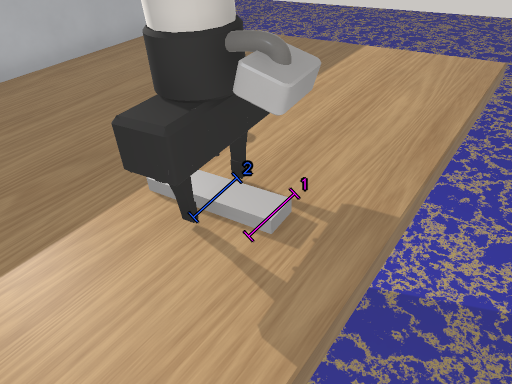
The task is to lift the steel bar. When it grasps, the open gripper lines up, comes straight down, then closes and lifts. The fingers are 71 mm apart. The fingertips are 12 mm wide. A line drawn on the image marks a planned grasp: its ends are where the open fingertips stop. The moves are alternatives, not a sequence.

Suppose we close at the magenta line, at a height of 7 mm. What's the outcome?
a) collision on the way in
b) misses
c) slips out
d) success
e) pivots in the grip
e

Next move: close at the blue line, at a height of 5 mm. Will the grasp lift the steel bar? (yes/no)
yes
